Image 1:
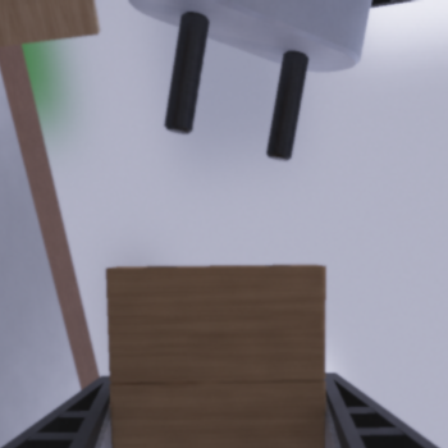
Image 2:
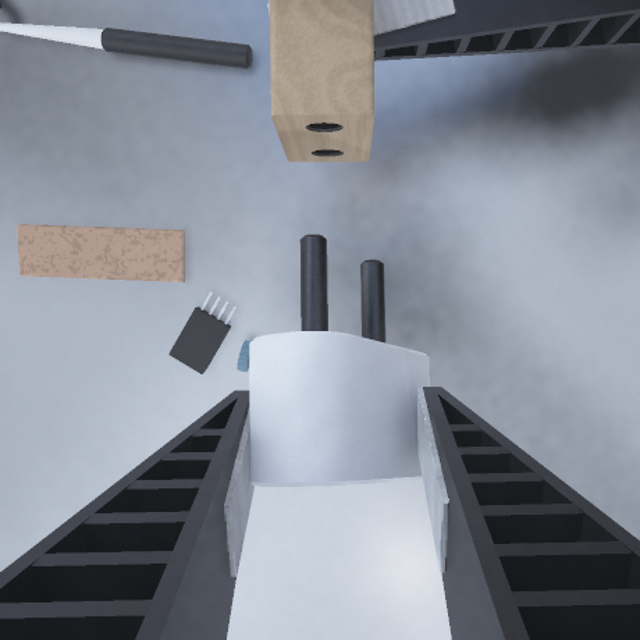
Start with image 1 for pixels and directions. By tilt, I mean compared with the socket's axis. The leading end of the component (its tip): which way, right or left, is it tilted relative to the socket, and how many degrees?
Left, 10°
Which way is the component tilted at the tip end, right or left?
Left
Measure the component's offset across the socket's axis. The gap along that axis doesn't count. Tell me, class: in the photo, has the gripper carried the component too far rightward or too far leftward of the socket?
It has carried it too far rightward.
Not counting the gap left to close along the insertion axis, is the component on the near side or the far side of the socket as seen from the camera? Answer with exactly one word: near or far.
near
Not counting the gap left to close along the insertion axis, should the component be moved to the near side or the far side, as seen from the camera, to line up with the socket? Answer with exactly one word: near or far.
far
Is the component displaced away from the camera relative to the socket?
No
